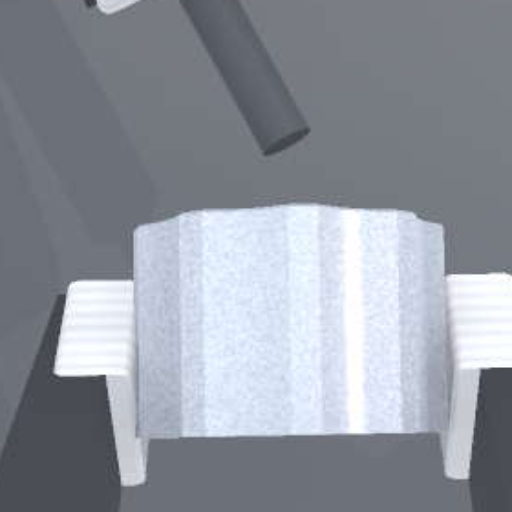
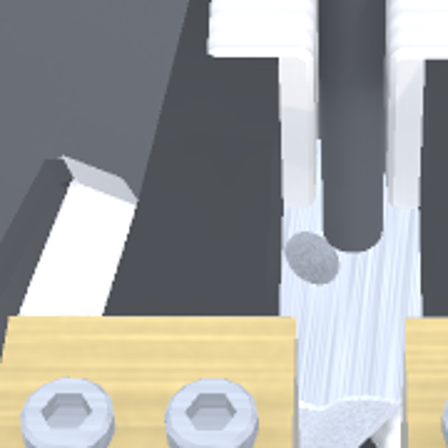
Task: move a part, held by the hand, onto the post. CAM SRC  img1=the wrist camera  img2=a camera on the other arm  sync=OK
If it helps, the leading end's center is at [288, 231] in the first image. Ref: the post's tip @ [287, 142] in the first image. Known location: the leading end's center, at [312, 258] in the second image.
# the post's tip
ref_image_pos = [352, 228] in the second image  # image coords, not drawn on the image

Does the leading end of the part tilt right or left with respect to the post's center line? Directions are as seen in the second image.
Right

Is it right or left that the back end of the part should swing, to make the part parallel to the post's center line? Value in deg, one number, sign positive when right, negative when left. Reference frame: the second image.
27.2

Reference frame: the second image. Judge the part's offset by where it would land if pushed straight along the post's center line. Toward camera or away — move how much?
2.7 mm toward the camera.

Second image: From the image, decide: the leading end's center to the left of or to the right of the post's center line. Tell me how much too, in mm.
3.8 mm left

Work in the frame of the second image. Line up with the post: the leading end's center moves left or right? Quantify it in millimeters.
3.8 mm right

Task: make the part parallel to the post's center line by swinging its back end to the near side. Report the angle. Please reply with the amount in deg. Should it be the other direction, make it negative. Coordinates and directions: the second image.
4.0

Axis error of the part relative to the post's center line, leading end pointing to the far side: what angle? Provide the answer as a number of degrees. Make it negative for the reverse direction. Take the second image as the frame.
-4.0
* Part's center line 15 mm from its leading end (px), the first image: [291, 375]
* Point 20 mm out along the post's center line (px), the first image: [381, 313]
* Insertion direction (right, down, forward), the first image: [-0.48, -0.88, 0.05]
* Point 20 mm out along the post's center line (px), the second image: [353, 353]
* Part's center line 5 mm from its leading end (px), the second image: [289, 283]
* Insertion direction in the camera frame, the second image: [-0.01, -0.69, -0.72]
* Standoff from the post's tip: 7.8 mm
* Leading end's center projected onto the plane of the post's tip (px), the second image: [310, 206]
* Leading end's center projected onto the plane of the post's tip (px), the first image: [252, 165]

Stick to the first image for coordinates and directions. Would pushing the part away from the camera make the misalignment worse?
Yes

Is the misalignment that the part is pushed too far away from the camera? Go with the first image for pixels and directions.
Yes
